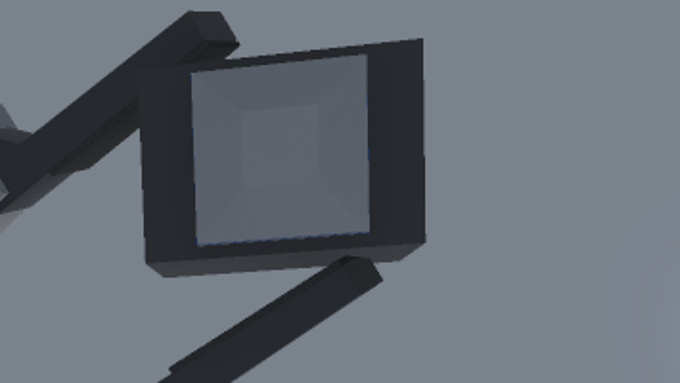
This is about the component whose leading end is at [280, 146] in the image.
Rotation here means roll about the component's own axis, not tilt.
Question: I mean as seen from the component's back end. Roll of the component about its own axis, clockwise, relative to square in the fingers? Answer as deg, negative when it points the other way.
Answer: -29
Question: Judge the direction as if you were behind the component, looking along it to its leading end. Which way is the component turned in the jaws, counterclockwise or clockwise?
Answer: Counterclockwise
